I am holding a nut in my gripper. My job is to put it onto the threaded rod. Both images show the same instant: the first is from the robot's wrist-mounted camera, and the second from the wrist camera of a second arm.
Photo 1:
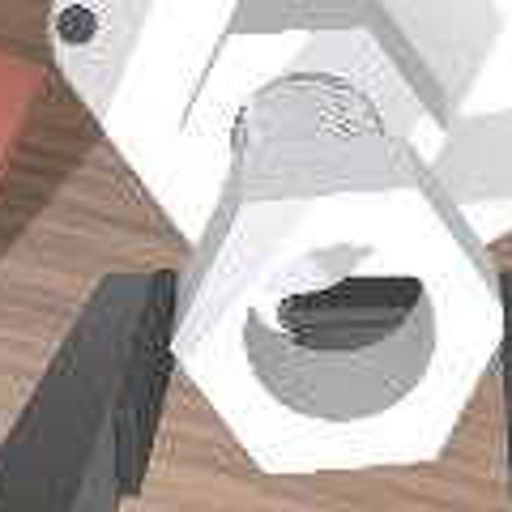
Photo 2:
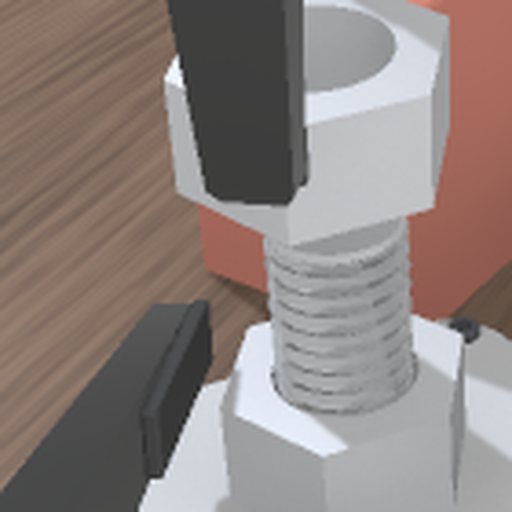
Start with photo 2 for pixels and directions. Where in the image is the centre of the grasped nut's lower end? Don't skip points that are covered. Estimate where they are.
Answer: (318, 160)

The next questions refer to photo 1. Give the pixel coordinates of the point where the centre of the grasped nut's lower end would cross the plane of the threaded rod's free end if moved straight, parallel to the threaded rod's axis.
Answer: (340, 225)

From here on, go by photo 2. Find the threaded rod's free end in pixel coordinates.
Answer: (334, 218)

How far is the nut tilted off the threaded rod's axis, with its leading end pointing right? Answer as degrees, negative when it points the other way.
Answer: -1

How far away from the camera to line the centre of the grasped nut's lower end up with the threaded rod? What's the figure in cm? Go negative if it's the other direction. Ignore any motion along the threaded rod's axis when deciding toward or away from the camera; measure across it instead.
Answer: 0.4

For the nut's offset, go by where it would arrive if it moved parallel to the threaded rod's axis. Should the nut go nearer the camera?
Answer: No

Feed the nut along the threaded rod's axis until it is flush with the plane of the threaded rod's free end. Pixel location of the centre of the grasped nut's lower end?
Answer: (324, 240)

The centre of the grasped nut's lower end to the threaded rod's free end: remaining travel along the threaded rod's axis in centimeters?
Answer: 1.0 cm

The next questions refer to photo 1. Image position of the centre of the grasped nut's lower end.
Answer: (335, 270)

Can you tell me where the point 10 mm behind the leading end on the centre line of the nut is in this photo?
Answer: (339, 316)

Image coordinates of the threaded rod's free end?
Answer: (295, 224)

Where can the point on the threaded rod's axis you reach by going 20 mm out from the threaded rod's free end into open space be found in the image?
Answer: (279, 319)

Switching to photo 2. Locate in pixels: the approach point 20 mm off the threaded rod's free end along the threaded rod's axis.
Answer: (323, 52)

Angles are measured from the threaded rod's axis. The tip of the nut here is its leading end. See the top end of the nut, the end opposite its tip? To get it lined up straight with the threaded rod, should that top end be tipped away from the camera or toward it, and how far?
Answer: Away from the camera, 5 degrees.

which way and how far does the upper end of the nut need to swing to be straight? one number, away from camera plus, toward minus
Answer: +5°

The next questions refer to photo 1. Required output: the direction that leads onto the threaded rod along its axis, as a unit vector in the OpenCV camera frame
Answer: [0.03, -0.29, 0.96]
